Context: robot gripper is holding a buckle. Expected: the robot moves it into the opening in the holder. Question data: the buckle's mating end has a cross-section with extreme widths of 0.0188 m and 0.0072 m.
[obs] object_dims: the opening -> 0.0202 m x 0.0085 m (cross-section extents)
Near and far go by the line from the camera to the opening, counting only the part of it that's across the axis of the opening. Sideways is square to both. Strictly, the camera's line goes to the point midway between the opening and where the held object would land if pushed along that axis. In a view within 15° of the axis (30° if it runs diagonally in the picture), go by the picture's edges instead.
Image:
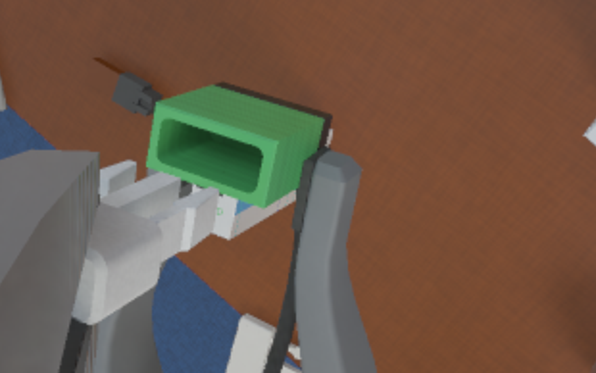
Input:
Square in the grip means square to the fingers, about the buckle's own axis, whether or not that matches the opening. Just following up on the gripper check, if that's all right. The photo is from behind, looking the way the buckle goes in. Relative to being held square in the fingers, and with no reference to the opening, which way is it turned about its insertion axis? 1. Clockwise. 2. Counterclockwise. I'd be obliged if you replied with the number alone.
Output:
1
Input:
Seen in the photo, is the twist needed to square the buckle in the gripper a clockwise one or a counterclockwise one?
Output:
It's a counterclockwise twist.
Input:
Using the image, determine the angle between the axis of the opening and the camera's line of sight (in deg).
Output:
31°
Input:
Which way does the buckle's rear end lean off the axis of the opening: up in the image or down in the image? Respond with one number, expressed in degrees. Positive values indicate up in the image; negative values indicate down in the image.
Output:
0
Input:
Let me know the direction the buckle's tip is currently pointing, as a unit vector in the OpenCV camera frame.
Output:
[0.48, -0.21, 0.85]
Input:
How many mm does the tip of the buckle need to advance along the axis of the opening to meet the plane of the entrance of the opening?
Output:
15.7 mm
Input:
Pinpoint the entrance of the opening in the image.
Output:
(207, 155)
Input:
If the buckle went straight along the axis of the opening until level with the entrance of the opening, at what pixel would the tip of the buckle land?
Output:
(215, 173)
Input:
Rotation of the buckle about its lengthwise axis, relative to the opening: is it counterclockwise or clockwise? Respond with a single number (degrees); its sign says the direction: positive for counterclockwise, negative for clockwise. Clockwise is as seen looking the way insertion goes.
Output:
2
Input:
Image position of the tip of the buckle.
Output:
(169, 195)
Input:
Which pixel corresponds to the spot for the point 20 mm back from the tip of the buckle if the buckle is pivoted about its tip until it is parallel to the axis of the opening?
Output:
(97, 230)
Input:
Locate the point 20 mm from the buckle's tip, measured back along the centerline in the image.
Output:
(97, 230)
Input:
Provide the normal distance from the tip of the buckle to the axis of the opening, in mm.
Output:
3.4 mm
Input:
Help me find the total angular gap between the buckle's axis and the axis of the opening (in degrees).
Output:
0°
